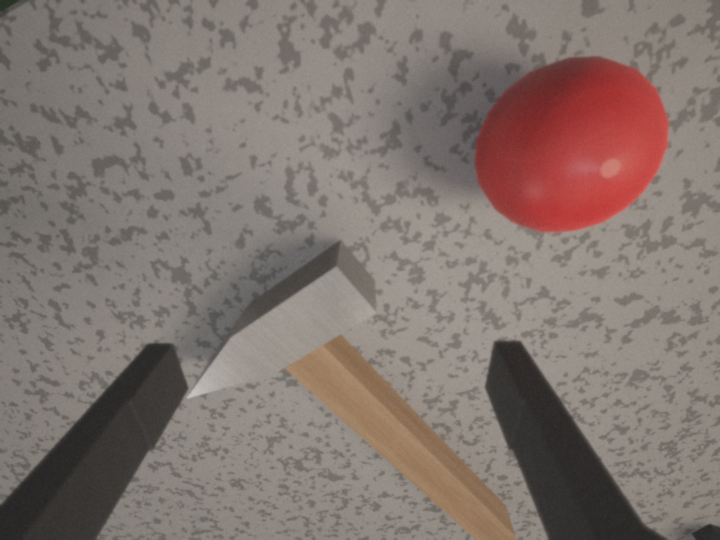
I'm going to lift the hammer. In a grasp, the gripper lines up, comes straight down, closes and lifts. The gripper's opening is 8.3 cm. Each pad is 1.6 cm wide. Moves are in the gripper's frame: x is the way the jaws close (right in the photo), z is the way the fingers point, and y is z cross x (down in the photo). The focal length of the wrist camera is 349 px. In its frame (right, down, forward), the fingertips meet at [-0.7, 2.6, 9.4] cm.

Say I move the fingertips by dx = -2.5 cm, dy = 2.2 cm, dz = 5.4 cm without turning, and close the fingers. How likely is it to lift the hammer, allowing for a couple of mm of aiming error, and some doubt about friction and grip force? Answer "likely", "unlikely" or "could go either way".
likely
